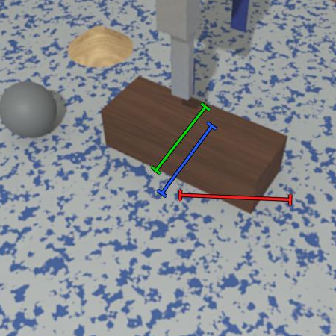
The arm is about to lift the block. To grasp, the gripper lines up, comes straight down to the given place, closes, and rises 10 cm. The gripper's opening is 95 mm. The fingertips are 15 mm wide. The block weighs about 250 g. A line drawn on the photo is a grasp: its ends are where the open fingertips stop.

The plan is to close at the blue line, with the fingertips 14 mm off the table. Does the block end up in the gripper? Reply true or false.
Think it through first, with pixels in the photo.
Open fingertips: (161, 193) and (211, 126)
Way in: clear.
The fingers overlap it by 30 mm from their tips.
Width at the pads: 59 mm
Once gripped, the pads press on it head-on.
Weight: about 250 g
Center of mass: (191, 140), 4 mm horizontally from the middle of where it's gripped
The pads can hold that.
Answer: true
